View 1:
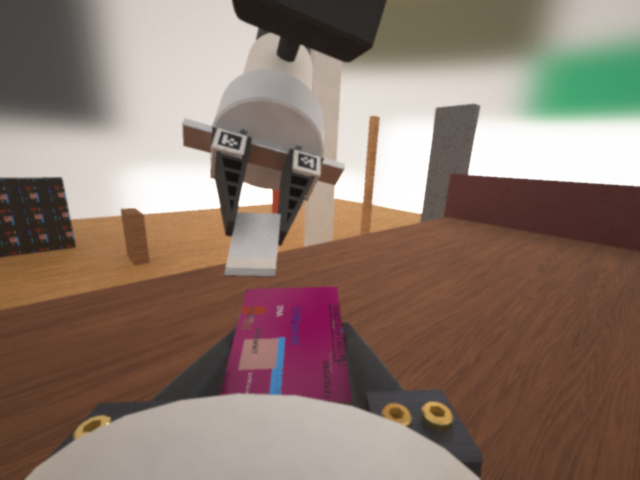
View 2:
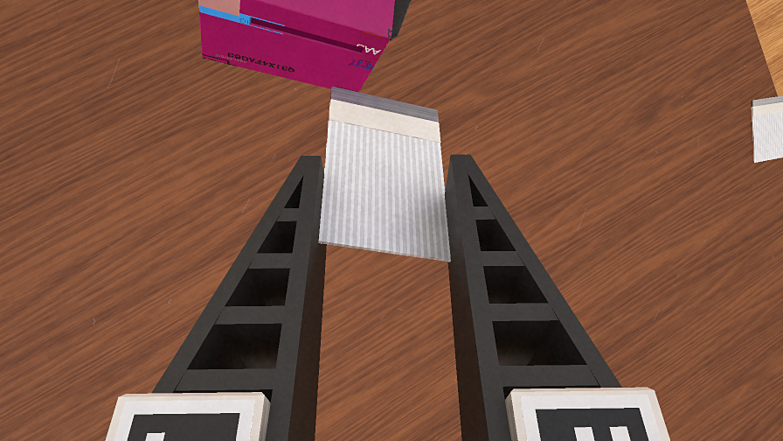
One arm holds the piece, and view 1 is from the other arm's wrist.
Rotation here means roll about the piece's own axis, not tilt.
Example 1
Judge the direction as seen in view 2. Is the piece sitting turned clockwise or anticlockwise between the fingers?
Clockwise
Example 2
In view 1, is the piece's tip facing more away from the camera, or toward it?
Toward
